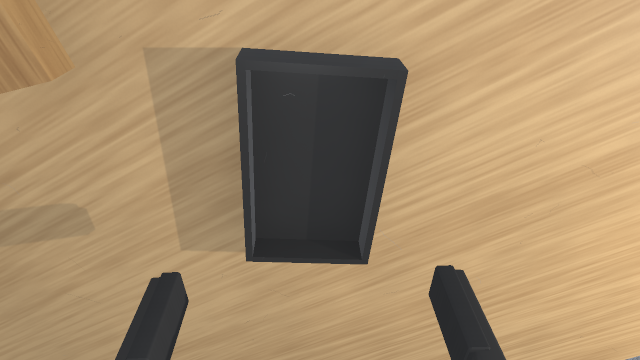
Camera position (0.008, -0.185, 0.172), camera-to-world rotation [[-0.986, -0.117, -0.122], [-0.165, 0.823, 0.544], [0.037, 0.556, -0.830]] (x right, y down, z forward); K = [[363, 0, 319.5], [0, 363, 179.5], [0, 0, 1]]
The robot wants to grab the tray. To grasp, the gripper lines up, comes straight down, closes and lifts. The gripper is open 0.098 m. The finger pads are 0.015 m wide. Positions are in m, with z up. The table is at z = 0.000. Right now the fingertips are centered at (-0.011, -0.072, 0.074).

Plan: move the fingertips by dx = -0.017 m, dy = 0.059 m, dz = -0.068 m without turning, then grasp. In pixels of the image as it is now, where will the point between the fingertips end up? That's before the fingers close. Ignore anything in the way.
(319, 263)

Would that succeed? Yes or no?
No
